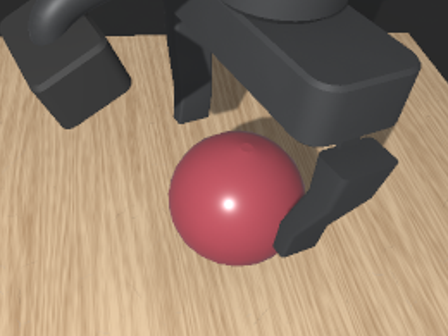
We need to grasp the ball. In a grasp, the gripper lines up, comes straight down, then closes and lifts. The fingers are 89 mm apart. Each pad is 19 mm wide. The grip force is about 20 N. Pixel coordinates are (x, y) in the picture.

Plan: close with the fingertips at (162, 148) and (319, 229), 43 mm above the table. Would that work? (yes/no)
yes
